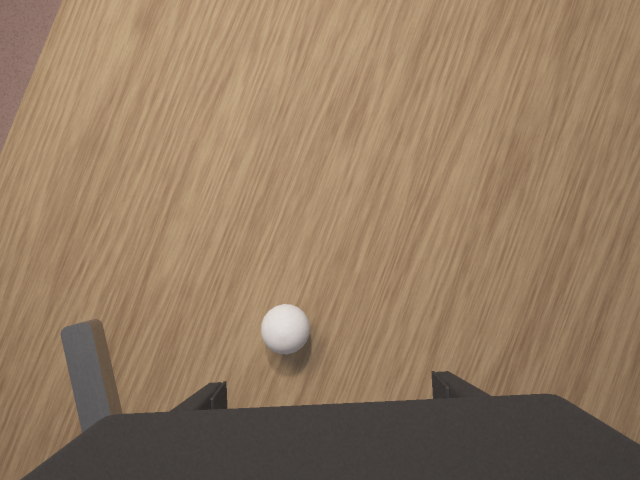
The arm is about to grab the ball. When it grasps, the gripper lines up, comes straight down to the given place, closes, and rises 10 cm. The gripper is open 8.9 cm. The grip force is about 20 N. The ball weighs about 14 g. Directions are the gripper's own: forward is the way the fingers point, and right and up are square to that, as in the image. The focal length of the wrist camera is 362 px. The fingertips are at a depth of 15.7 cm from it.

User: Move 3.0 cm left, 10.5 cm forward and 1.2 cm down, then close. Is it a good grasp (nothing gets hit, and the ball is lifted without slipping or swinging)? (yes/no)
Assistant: no
